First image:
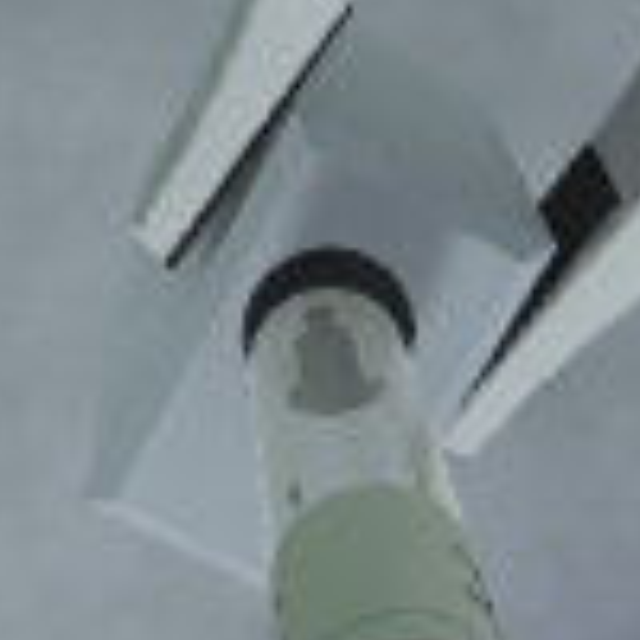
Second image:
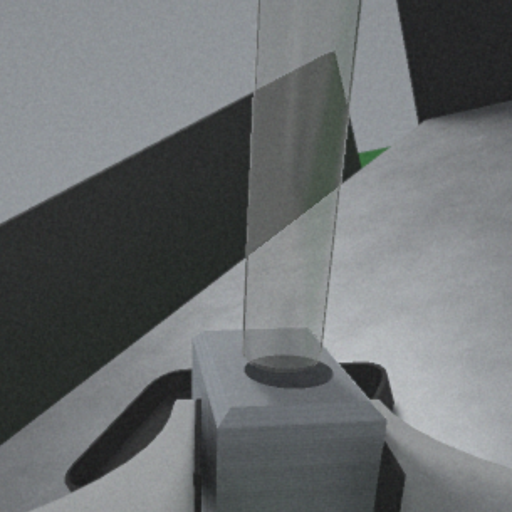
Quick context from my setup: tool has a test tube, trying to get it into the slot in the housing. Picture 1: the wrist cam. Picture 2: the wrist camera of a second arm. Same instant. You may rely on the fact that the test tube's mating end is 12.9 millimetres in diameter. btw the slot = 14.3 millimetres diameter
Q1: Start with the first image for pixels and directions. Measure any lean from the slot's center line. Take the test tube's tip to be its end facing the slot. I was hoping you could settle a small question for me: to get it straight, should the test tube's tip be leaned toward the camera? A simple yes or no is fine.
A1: Yes

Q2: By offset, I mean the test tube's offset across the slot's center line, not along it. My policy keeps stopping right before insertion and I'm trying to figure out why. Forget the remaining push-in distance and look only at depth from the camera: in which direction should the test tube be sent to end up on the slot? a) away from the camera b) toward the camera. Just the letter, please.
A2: b
